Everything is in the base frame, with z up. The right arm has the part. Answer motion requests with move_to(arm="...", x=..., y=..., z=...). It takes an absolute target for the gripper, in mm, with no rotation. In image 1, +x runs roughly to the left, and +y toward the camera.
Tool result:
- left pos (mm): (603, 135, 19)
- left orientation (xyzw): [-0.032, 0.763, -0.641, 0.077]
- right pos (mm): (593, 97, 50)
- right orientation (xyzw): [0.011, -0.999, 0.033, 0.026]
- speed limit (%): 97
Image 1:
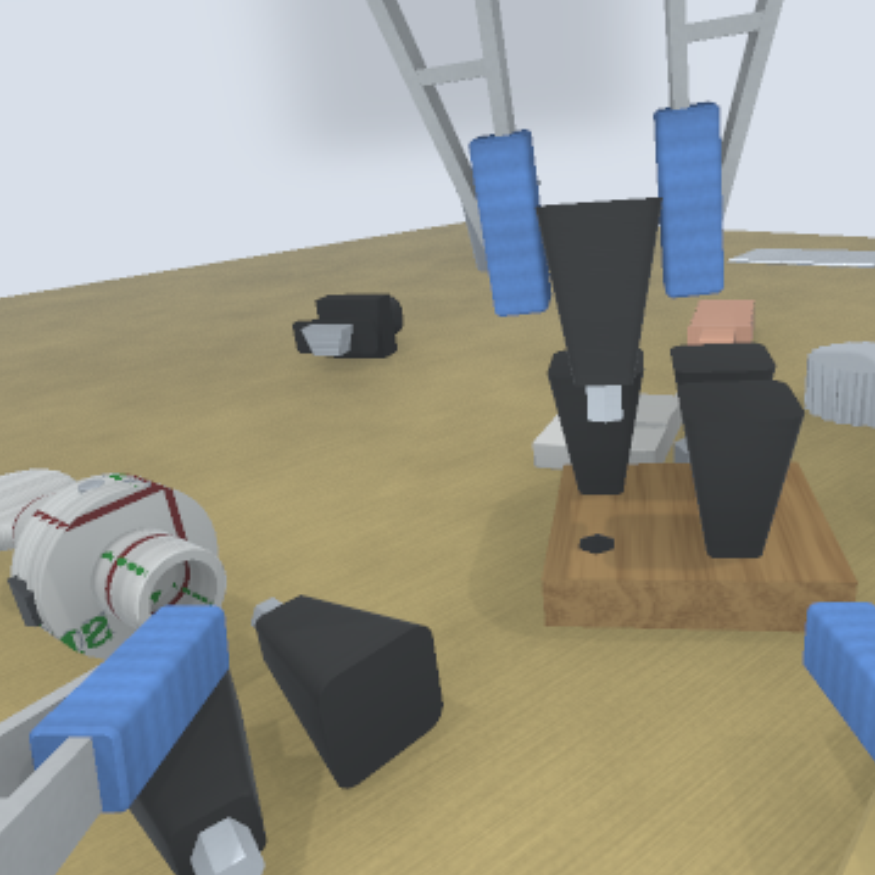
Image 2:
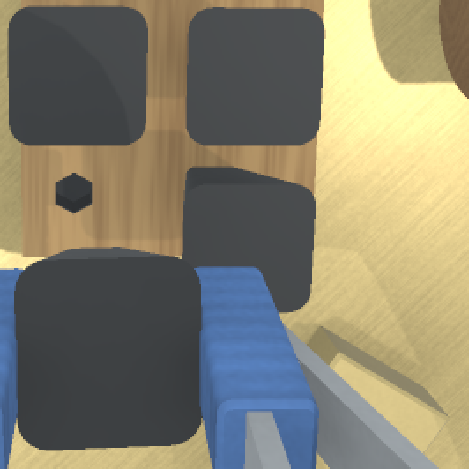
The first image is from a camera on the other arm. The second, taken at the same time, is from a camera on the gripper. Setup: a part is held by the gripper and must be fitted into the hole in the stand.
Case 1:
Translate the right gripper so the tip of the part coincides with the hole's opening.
move_to(arm="right", x=595, y=94, z=26)
